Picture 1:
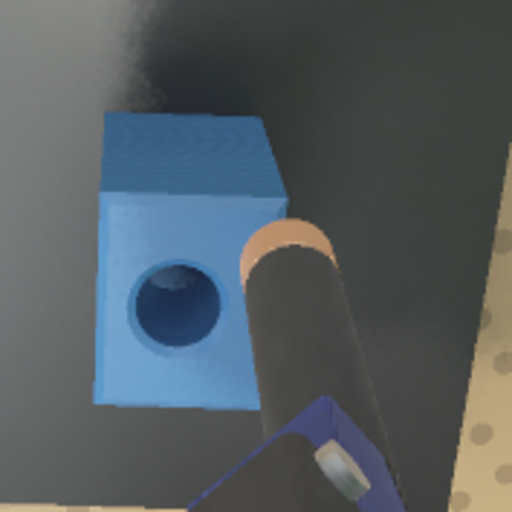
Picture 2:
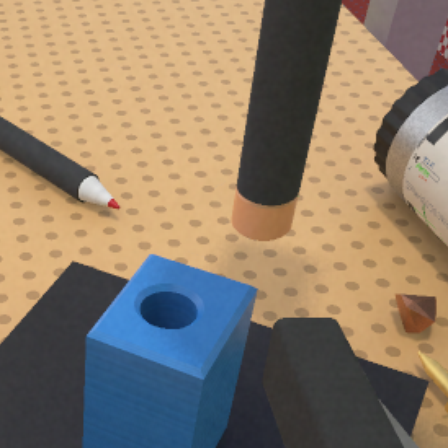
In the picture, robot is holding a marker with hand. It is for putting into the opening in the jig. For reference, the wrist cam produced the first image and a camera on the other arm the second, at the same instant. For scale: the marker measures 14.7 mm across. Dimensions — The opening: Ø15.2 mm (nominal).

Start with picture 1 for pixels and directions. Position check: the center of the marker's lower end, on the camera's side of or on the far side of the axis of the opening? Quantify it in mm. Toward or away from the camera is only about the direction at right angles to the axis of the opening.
12 mm to the camera's side

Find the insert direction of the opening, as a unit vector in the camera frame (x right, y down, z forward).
[0.01, -0.51, 0.86]

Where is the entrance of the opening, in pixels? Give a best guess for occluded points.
[178, 309]

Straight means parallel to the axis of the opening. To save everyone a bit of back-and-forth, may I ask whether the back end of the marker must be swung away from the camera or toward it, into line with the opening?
Toward

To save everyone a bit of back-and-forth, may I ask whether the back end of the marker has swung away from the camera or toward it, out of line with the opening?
Away

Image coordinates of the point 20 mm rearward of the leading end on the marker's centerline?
[297, 315]

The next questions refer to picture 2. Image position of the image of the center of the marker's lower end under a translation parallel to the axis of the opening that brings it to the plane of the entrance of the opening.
[246, 289]

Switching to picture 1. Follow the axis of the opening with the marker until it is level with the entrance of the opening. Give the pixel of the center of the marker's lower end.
[274, 221]

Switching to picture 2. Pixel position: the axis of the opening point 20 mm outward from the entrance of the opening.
[177, 244]

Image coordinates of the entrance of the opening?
[169, 305]

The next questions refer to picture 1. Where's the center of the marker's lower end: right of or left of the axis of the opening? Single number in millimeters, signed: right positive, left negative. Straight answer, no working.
19

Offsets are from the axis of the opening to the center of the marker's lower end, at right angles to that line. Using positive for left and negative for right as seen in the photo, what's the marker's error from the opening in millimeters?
-19 mm

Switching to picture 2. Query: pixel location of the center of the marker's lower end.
[260, 224]

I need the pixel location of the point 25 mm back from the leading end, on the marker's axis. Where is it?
[277, 137]

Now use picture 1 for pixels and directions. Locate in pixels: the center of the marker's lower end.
[286, 262]

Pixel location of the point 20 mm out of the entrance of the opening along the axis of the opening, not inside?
[182, 353]
